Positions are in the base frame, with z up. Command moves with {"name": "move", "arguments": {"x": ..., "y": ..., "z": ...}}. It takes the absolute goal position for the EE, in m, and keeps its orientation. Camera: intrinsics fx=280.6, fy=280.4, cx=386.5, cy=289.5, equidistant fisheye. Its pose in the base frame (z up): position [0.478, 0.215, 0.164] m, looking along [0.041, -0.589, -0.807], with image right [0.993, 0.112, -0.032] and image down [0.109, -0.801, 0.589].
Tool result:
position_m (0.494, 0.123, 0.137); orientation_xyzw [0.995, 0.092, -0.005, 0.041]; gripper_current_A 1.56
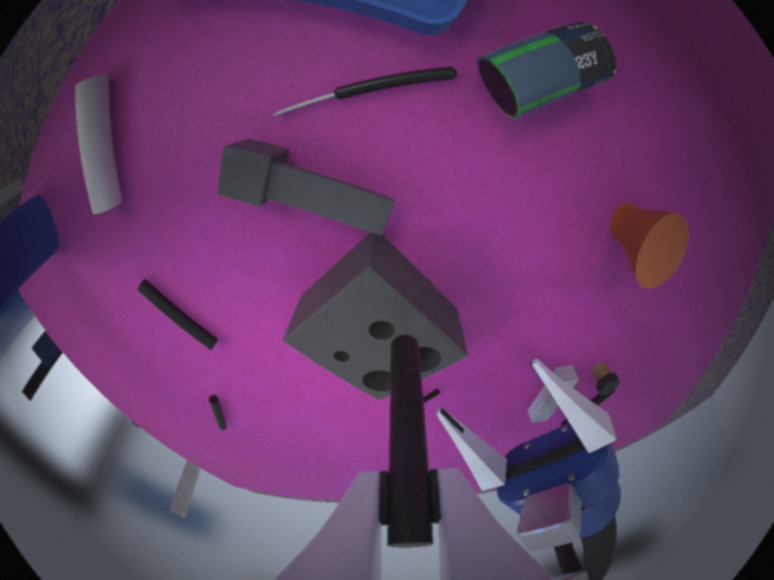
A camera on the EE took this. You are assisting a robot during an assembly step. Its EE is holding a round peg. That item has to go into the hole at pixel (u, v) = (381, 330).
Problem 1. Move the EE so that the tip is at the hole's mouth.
{"name": "move", "arguments": {"x": 0.483, "y": 0.119, "z": 0.125}}
